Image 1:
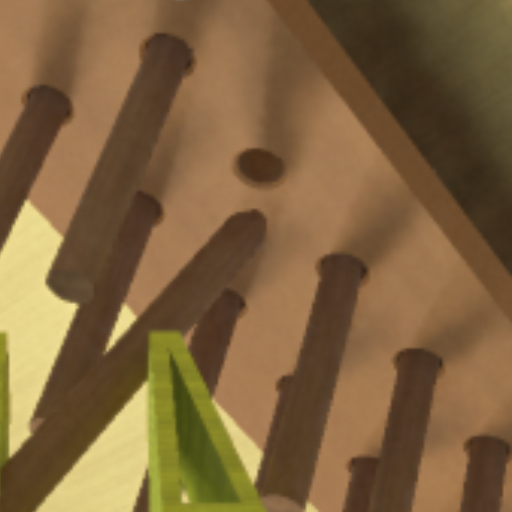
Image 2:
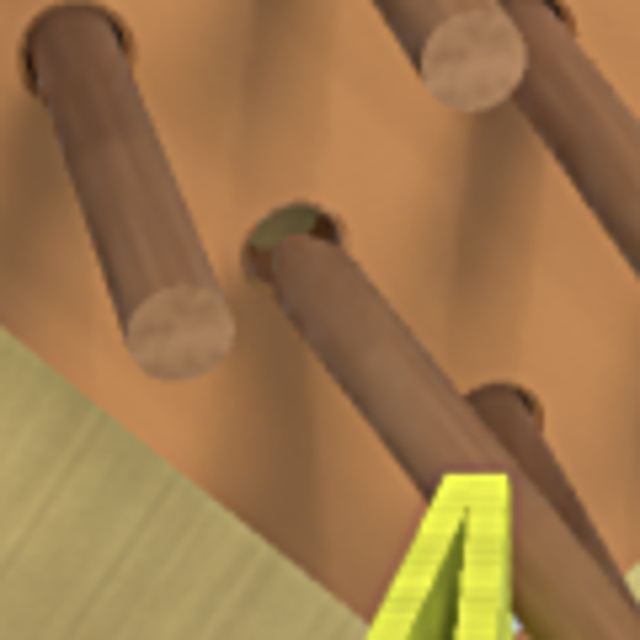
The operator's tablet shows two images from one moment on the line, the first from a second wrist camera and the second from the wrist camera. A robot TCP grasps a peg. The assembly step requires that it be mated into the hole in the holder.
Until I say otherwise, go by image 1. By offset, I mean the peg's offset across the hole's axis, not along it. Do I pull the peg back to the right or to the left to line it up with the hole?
left
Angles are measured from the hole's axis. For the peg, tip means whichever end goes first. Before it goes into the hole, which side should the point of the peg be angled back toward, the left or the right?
It should be angled back toward the left.
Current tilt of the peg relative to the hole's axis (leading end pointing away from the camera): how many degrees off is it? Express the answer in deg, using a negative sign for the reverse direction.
10
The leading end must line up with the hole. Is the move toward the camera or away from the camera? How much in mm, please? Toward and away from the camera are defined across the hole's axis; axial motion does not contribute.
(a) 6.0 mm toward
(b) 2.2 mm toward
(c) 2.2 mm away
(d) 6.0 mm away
b
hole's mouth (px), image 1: (259, 169)
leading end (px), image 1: (256, 218)
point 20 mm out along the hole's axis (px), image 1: (210, 317)
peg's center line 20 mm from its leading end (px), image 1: (163, 325)
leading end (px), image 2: (291, 250)
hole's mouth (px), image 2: (296, 251)
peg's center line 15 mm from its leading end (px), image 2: (430, 430)
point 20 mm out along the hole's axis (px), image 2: (384, 438)
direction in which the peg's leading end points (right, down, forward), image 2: [-0.52, -0.54, 0.66]
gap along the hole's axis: 4.5 mm
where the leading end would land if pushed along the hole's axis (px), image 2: (274, 213)
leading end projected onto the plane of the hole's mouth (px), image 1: (266, 187)
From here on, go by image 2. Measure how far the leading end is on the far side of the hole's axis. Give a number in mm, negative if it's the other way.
-2.6
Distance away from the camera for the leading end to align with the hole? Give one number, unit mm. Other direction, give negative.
2.6
